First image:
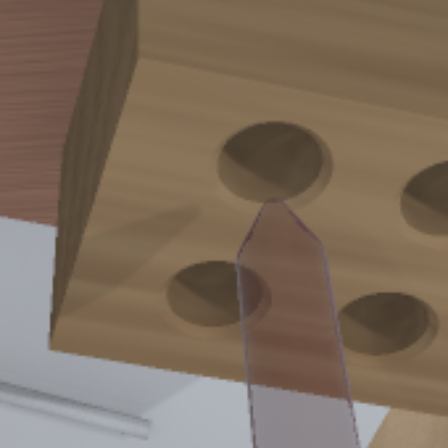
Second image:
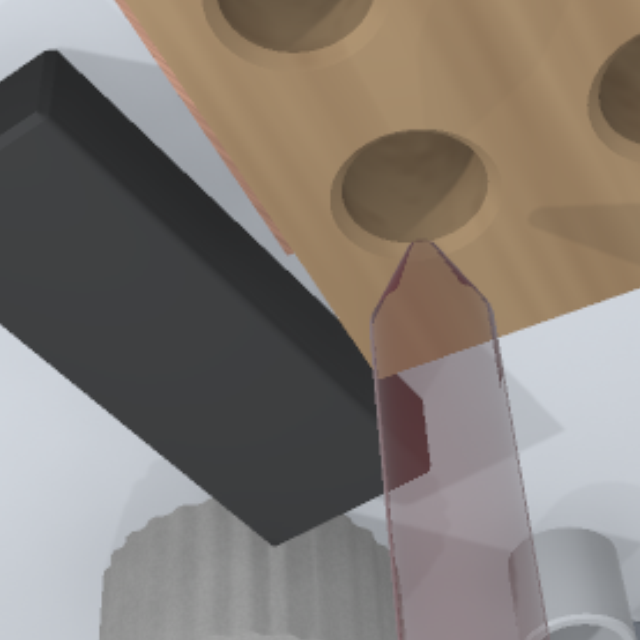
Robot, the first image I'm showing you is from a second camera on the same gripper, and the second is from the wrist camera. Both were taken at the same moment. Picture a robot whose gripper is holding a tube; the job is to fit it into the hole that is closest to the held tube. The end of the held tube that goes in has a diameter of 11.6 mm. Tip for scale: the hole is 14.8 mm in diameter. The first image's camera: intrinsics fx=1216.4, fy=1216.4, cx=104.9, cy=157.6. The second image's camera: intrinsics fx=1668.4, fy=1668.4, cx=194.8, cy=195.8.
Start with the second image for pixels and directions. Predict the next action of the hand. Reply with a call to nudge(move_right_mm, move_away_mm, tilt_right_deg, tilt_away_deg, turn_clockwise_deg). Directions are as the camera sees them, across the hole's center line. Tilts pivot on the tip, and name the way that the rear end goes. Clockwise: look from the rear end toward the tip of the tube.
nudge(0.1, -0.3, 0, 0, 0)
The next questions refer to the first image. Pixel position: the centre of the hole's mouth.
(270, 170)
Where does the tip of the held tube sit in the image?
(273, 205)
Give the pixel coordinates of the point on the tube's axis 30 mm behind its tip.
(297, 380)
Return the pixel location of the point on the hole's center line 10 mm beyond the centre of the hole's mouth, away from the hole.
(276, 219)
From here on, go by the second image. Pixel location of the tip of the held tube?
(422, 249)
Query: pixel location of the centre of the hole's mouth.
(415, 196)
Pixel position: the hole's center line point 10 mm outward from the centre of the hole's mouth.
(424, 264)
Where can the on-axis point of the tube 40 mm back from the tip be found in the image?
(466, 588)
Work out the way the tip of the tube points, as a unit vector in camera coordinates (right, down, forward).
[0.02, -0.64, 0.76]
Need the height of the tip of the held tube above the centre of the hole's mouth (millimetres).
7.6 mm
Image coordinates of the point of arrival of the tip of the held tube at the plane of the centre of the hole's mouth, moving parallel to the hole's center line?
(415, 199)
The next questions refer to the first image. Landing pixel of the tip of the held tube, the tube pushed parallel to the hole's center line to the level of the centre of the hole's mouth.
(269, 168)
